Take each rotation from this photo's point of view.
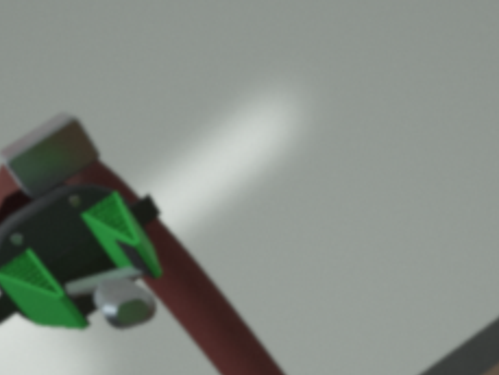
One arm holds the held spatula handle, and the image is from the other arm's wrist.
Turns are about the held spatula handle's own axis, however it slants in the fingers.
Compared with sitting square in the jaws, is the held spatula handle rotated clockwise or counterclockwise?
clockwise

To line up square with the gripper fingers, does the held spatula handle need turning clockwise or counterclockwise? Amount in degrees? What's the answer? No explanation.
counterclockwise, 18°
